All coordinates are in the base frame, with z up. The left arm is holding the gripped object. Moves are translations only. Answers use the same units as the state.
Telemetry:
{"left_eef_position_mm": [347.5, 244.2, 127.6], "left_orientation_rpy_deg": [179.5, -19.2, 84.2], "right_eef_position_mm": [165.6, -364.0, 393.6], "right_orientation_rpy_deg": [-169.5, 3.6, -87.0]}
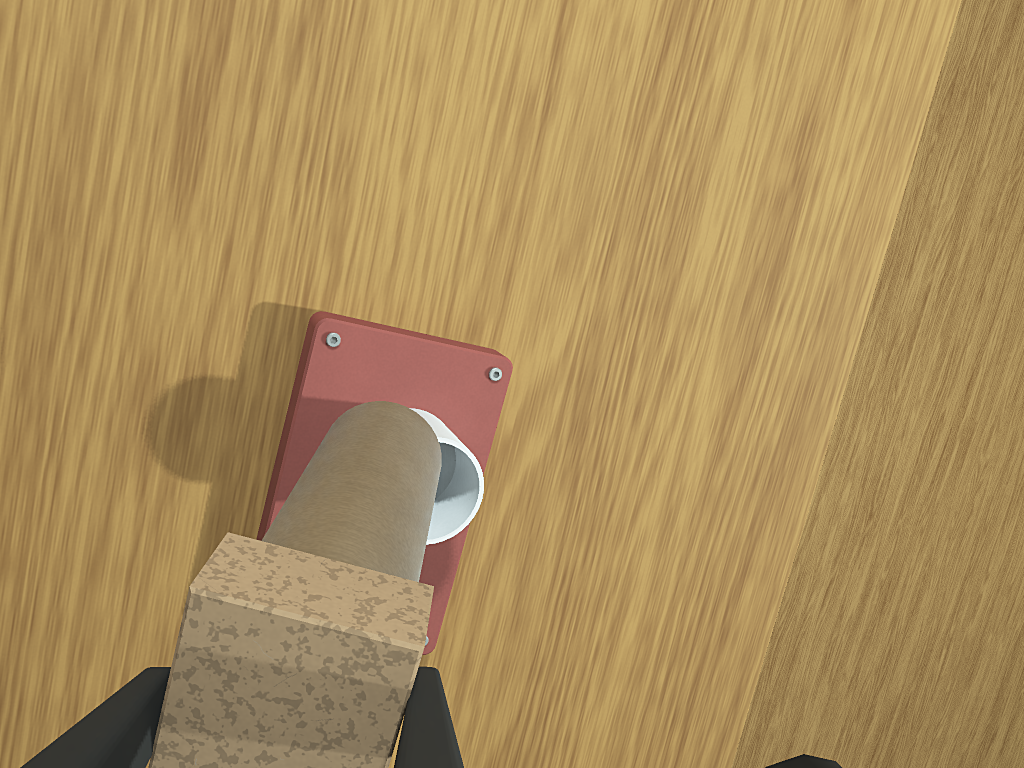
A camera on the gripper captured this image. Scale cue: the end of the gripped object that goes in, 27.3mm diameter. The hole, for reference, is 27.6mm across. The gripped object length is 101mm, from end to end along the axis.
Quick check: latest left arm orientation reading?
[179.5, -19.2, 84.2]
